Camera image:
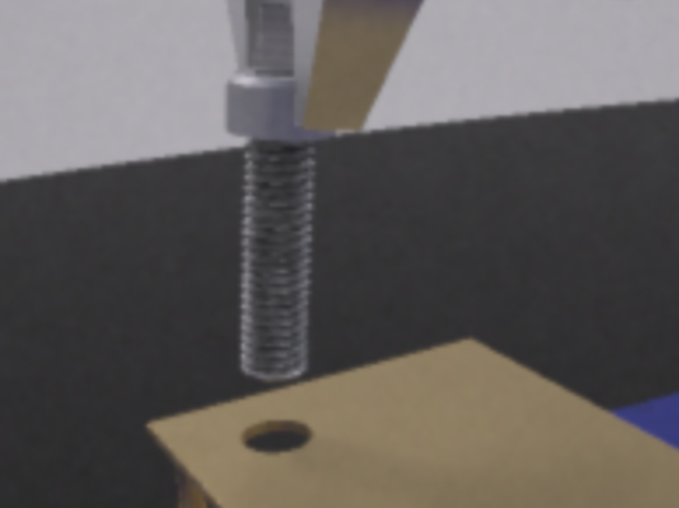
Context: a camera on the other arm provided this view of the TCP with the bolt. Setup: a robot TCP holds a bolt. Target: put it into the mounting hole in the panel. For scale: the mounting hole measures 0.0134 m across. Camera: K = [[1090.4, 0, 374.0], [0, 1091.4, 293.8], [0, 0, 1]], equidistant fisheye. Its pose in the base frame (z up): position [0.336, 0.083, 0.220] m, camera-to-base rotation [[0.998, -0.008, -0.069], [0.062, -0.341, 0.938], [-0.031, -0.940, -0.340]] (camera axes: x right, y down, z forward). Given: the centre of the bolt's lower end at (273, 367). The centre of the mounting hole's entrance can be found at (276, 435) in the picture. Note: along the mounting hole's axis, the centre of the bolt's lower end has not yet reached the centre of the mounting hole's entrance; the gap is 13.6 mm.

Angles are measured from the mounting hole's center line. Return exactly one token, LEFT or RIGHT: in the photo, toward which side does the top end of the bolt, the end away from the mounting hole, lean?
RIGHT
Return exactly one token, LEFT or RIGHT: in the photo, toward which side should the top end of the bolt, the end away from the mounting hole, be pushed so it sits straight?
LEFT
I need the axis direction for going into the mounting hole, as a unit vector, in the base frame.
[0.00, 0.00, -1.00]
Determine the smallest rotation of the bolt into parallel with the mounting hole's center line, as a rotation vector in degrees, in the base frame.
[1, -5, 0]
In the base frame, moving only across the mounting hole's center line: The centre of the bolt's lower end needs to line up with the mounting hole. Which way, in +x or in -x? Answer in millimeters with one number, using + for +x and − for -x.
-0.3
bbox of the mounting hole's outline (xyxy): [240, 419, 312, 453]
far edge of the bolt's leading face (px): (272, 355)
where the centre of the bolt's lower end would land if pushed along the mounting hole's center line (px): (278, 435)
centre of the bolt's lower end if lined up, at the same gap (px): (271, 368)
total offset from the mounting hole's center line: 0.4 mm
